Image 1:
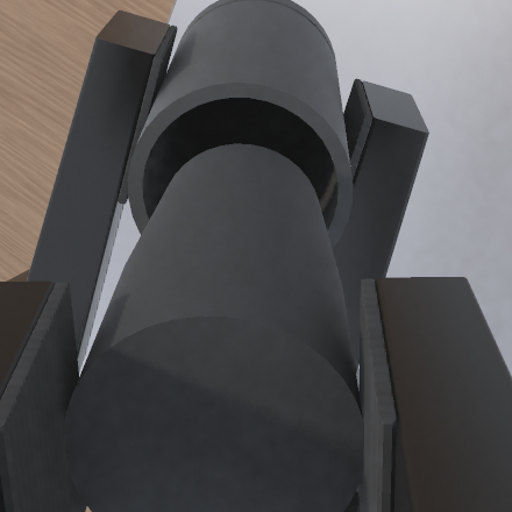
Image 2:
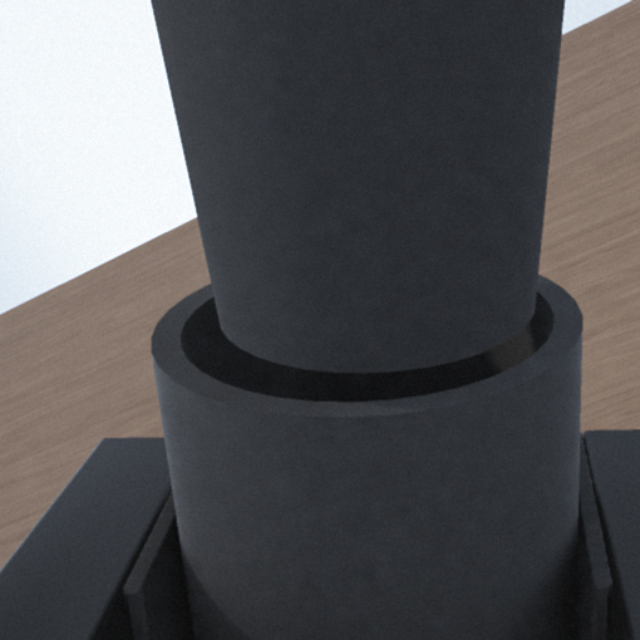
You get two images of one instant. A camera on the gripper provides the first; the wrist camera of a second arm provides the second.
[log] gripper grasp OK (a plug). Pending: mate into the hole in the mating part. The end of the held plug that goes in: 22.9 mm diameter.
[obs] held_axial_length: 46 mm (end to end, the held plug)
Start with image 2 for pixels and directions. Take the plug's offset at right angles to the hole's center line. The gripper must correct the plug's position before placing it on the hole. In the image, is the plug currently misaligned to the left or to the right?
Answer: To the right

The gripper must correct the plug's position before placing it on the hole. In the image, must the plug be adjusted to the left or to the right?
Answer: To the left

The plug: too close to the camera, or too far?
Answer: Too close

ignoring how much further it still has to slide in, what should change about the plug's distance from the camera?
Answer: make it farther

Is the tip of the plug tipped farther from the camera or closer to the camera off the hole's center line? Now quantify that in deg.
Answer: farther, 0.6°

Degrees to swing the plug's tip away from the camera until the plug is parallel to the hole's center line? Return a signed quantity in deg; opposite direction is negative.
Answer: -0.6
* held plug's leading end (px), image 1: (241, 219)
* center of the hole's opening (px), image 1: (240, 191)
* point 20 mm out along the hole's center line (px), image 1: (231, 263)
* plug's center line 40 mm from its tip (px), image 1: (219, 408)
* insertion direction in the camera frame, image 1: [0.01, -0.39, 0.92]
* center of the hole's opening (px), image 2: (368, 319)
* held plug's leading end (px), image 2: (378, 304)
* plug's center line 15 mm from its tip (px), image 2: (363, 51)
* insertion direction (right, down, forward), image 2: [0.03, 0.90, 0.43]
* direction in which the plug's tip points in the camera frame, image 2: [0.03, 0.90, 0.44]
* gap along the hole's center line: 2.0 mm
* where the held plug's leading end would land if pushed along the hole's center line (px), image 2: (379, 334)
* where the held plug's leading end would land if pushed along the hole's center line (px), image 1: (241, 212)

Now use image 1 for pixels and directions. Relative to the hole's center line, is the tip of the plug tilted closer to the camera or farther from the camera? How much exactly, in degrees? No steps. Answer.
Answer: closer, 0.6°
